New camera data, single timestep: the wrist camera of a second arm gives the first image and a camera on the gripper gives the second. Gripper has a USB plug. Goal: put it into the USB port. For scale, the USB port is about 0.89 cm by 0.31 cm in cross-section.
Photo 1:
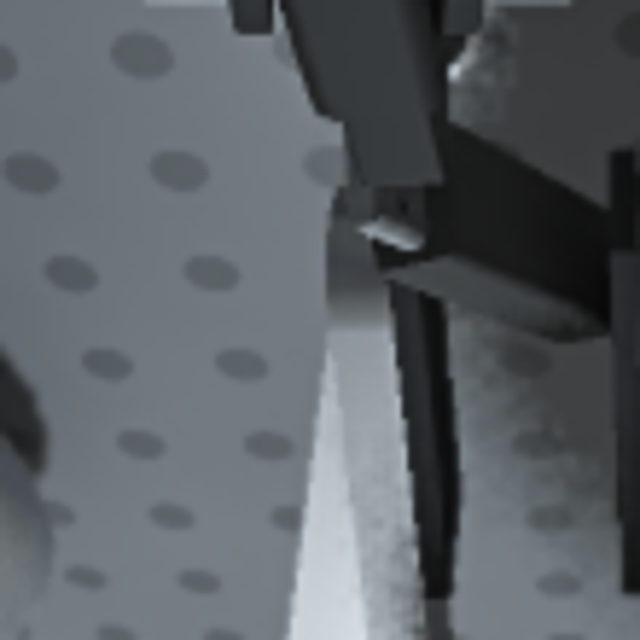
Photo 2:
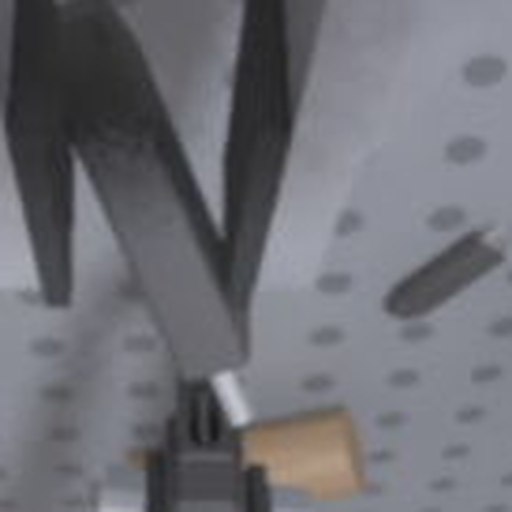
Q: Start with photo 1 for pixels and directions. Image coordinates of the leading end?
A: (360, 170)

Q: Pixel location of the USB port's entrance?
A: (409, 118)

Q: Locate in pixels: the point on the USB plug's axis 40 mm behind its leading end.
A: (599, 283)

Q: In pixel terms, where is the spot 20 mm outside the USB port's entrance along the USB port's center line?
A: (452, 279)

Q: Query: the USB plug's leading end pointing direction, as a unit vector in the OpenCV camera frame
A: [-0.49, -0.34, -0.80]

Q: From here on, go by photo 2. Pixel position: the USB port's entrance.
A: (203, 411)

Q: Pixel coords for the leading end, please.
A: (242, 402)

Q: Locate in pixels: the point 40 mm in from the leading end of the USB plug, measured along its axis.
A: (82, 36)

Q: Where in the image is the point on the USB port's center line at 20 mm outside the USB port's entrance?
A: (201, 277)

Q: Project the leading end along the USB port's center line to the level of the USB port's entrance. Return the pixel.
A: (242, 422)

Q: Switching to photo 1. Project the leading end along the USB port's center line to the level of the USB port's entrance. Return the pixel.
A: (350, 140)

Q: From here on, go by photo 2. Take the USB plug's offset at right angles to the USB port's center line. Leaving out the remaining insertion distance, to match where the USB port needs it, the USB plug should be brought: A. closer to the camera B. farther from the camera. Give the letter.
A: B

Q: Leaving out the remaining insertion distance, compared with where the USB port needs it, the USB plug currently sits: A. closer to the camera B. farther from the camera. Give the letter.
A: A

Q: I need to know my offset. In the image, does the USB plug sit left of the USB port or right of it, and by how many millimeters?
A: Right of it, 3.9 mm

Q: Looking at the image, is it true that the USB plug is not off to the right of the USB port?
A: No

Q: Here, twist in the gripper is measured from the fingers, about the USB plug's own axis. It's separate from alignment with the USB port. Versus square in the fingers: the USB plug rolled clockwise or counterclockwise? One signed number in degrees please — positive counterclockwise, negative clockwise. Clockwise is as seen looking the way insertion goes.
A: -4.3

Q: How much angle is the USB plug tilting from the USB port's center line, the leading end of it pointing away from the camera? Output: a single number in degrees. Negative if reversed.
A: -18.4

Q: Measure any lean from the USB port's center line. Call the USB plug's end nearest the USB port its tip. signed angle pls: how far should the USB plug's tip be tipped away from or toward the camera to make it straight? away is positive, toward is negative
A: +18.4°

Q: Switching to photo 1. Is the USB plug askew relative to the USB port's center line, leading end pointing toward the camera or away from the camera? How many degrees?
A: Toward, 13.0°

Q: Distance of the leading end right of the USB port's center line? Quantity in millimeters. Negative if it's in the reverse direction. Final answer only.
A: -4.1
